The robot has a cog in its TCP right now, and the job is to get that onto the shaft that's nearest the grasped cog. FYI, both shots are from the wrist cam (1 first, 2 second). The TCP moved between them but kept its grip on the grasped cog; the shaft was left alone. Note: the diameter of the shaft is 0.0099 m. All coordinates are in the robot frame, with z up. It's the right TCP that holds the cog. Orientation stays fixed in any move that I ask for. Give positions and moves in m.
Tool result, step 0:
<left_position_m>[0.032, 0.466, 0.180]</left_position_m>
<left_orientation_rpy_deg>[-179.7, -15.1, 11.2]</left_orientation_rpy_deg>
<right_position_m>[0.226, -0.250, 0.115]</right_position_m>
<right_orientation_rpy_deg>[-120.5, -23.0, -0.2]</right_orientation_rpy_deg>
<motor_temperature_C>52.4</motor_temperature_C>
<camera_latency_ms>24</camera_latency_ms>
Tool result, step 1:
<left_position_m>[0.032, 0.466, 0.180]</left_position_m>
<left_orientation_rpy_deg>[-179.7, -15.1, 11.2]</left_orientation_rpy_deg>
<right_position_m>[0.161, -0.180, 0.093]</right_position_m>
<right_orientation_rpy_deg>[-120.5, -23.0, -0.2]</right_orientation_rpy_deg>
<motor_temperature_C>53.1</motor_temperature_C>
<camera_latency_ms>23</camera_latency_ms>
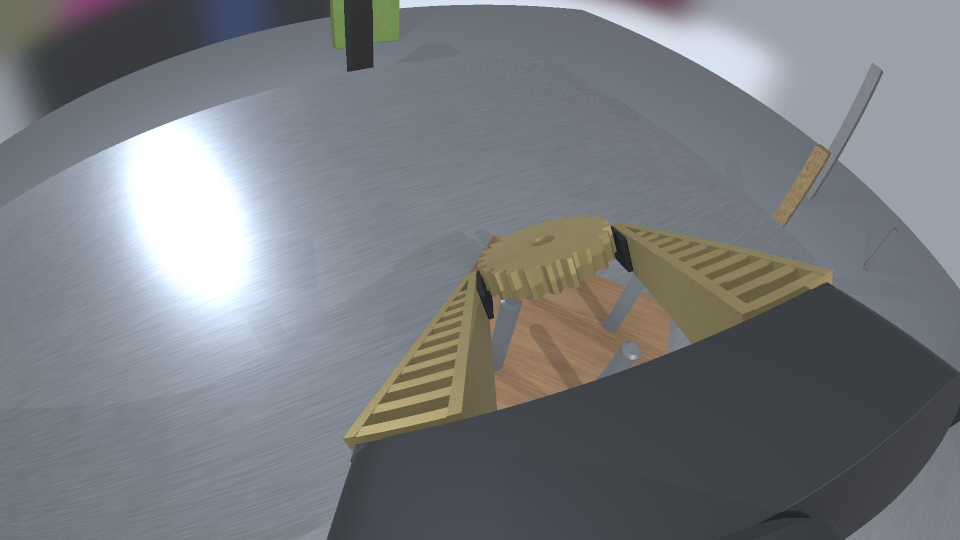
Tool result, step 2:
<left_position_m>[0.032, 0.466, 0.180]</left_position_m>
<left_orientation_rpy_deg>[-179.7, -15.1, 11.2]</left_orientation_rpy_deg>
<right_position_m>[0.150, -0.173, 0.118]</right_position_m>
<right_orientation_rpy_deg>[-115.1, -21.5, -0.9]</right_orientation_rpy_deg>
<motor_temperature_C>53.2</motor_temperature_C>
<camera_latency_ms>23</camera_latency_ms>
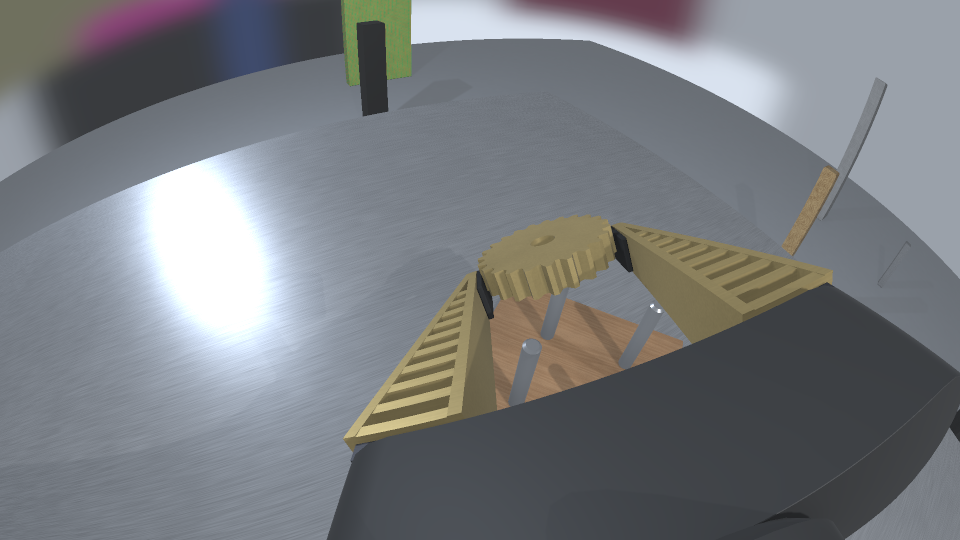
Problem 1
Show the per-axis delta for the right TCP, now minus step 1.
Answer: [-0.011, 0.007, 0.025]
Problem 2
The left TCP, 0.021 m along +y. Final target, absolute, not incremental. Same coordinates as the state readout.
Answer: [0.032, 0.487, 0.180]
